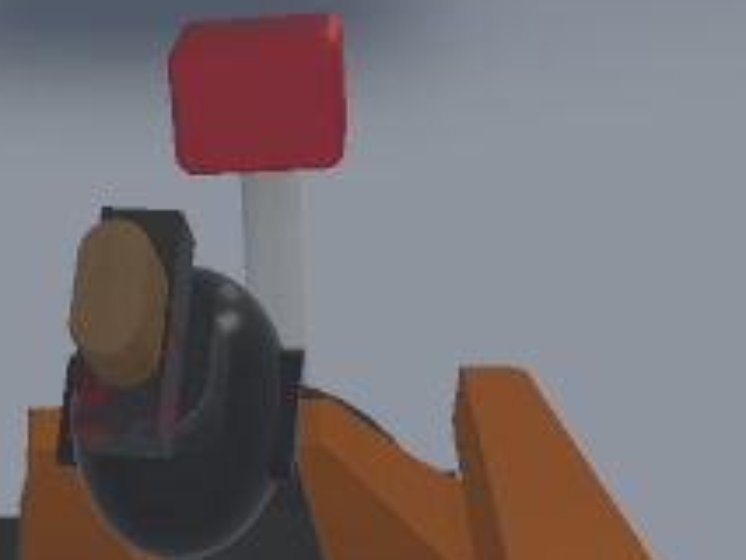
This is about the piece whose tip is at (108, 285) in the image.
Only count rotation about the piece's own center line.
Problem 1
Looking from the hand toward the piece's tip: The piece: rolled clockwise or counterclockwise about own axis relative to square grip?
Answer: Counterclockwise
